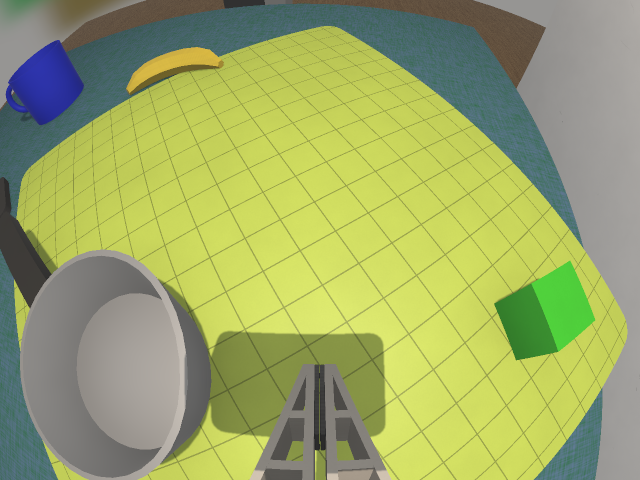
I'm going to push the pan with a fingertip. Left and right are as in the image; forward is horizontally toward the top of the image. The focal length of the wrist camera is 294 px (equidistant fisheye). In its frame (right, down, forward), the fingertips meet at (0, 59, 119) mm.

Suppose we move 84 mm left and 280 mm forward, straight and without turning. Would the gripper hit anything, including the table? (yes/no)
no
